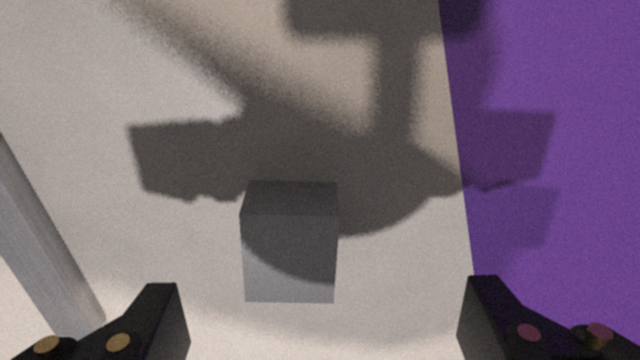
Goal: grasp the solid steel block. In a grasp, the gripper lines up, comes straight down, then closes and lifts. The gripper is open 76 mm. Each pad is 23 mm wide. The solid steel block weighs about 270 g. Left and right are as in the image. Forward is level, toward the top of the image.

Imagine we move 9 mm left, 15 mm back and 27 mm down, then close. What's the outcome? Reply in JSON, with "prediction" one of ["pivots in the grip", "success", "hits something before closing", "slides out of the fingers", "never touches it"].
{"prediction": "never touches it"}

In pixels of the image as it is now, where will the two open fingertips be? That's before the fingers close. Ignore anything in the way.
(187, 284) and (403, 279)

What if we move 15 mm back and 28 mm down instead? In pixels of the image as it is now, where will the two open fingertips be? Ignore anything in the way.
(214, 283) and (428, 278)
